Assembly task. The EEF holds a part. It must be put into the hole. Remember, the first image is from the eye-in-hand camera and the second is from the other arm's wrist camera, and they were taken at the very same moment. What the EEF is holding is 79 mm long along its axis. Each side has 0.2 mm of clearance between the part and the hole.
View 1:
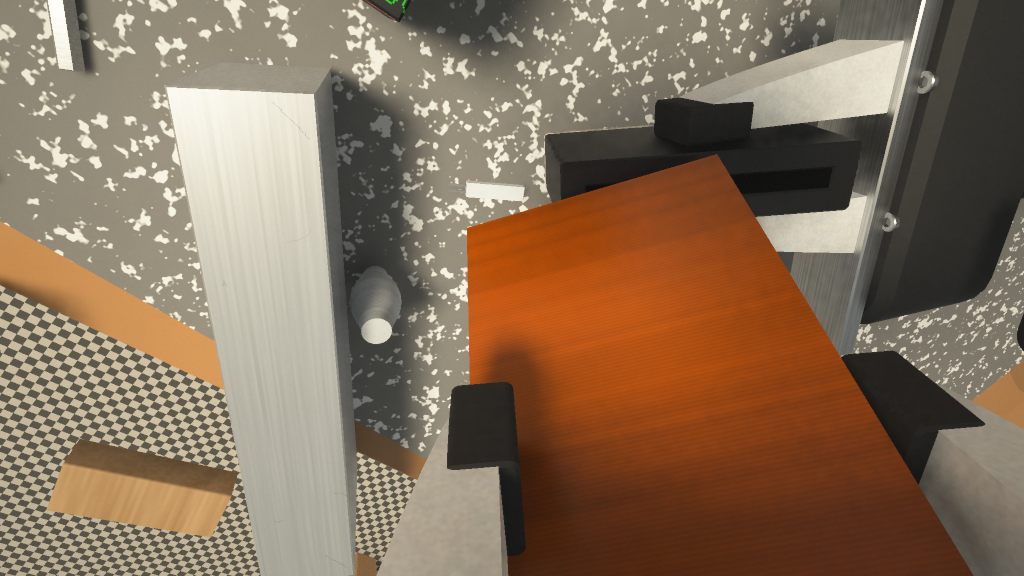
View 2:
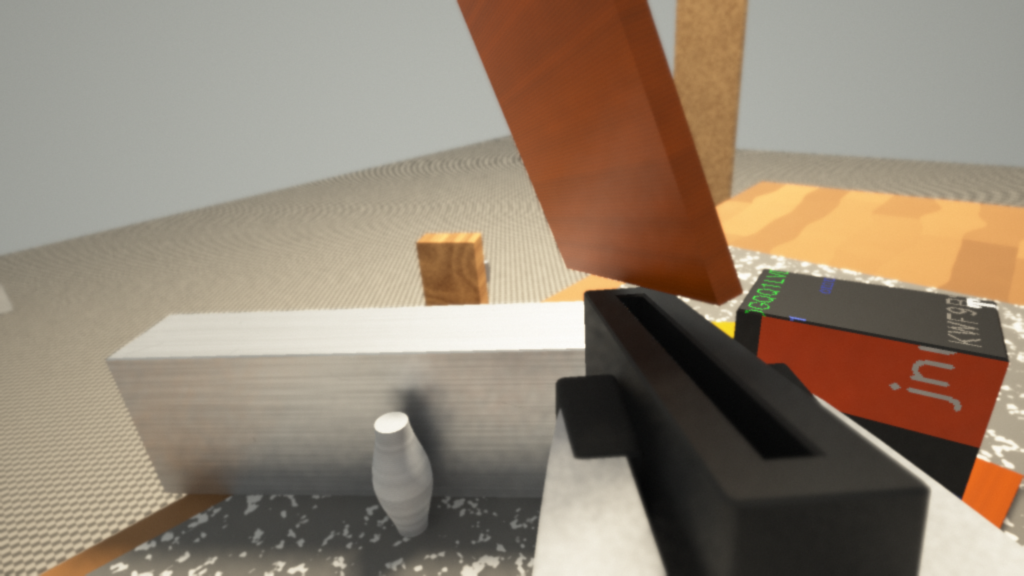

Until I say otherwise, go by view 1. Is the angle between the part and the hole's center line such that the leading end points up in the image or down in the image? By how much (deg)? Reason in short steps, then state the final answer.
Leading end at (588, 199)
50 mm back along its center line: (644, 400)
If it were straight, that would be at (655, 311)
The difference has a component of 102.0 px down in the image
At about 6.01 px/mm, that's 102.0 / 6.01 = 17.0 mm
Its tail end leans asin(17.0 / 50) = 20° that way, so its leading end points up in the image
Answer: Up, 20°
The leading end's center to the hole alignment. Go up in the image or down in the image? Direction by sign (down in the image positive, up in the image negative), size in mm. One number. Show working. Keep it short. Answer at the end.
Leading end at (588, 199), hole at (709, 187)
Gap along the axis ≈ 3.1 mm
Pushed straight in, it lands at (586, 195)
Its miss has a component of 6.1 px down in the image
Scale that way ≈ 4.46 px/mm
Offset = 6.1 / 4.46 = 1.4 mm
Answer: -1.4
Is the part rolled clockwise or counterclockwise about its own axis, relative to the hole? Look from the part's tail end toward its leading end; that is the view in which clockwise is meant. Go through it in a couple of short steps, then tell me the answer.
Across its leading end, its midline runs from (470, 234) to (717, 161)
Matched to the hole, that would run from (462, 209) to (713, 189)
So it's rolled about 15° counterclockwise
Answer: Counterclockwise
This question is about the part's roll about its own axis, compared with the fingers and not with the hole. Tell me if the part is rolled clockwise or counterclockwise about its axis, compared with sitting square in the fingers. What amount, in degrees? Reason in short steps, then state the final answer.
Across its leading end, its midline runs from (470, 234) to (717, 161)
Square in the fingers, that would run from (462, 209) to (713, 189)
So it's rolled about 15° counterclockwise
Answer: Counterclockwise, 15°
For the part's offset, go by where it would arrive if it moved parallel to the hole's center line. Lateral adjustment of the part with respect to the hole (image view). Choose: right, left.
Right
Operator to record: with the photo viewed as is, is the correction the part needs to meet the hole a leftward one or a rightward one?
Rightward
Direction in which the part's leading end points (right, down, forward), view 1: [-0.07, -0.72, 0.69]
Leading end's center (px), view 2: (632, 278)
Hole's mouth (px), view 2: (681, 345)
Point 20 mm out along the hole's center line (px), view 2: (684, 192)
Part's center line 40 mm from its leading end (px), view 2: (548, 58)
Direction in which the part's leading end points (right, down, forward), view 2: [0.39, 0.89, 0.23]
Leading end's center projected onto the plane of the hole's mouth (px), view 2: (632, 294)
